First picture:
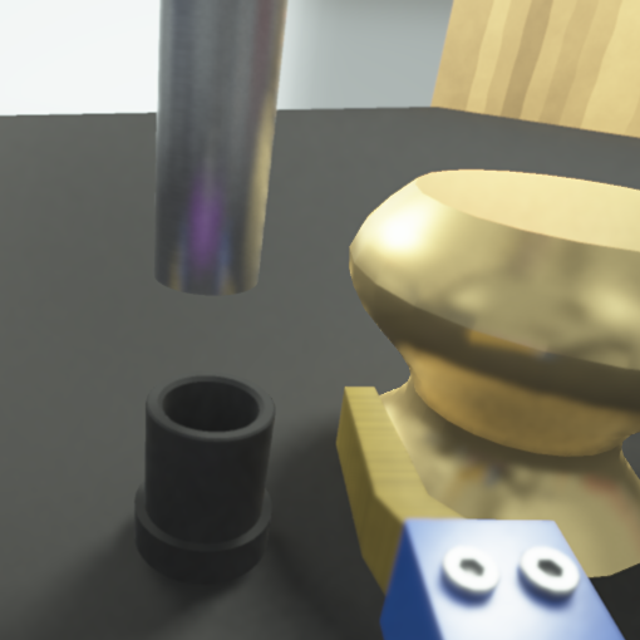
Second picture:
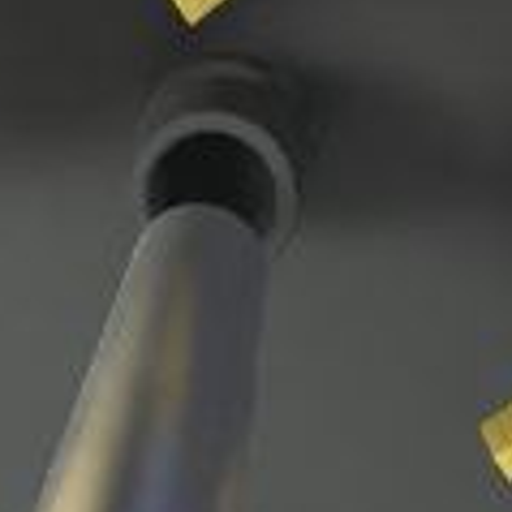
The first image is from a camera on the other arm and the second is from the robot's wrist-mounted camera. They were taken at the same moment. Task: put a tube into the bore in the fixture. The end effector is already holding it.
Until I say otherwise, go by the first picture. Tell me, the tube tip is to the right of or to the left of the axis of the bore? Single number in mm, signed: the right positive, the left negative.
-3

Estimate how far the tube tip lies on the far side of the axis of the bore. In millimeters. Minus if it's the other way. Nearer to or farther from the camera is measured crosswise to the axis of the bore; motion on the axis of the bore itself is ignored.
2

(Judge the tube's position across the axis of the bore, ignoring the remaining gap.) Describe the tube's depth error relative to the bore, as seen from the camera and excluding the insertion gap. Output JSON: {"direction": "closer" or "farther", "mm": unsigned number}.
{"direction": "farther", "mm": 2}
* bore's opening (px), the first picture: (211, 401)
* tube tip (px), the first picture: (206, 275)
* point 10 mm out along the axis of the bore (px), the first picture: (214, 354)
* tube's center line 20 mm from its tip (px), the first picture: (213, 153)
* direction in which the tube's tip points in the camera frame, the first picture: [-0.08, 0.87, 0.49]
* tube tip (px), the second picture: (200, 274)
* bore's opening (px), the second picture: (213, 200)
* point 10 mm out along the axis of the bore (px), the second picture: (208, 219)
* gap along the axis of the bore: 24 mm
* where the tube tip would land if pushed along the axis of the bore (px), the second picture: (213, 223)
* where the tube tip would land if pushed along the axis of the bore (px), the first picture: (198, 395)

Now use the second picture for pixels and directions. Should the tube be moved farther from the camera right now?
No

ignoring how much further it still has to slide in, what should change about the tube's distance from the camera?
make it closer
